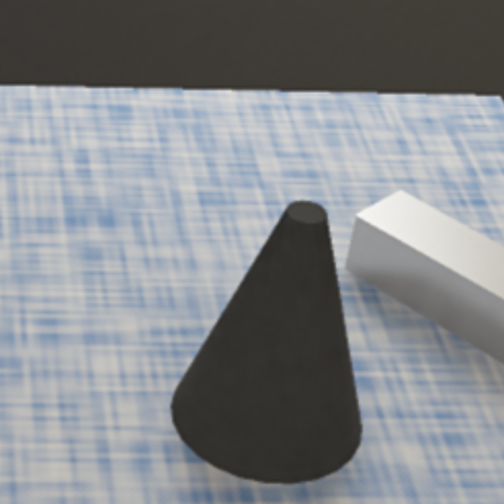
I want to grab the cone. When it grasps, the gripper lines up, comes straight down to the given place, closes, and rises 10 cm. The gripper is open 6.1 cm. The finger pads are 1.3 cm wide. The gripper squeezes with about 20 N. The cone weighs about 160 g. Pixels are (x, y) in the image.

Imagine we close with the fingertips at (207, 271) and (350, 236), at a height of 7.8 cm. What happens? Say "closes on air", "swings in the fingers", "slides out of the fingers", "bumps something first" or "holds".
holds
